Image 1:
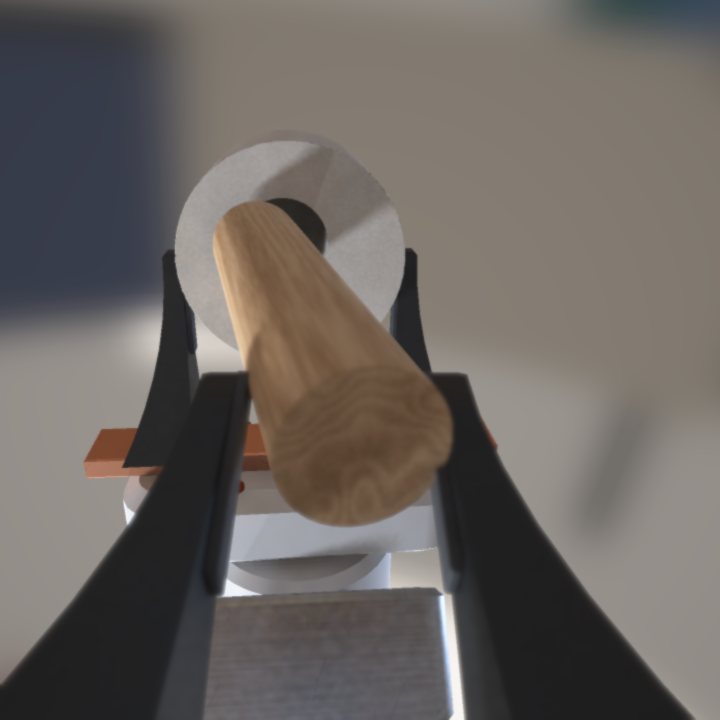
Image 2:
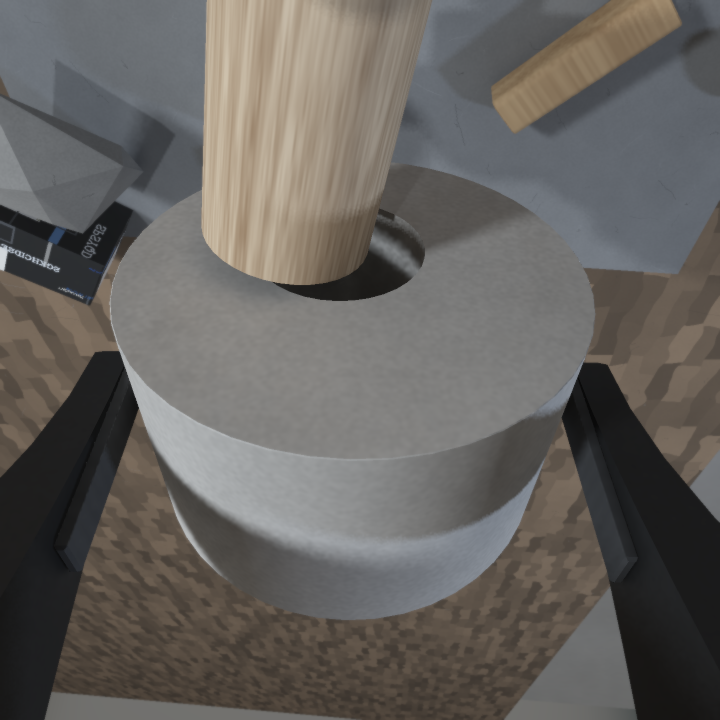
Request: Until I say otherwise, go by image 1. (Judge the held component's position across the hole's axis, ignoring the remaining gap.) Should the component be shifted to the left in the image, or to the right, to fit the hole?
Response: It should be shifted to the right.
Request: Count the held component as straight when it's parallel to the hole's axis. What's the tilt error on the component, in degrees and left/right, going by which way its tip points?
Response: 10° left
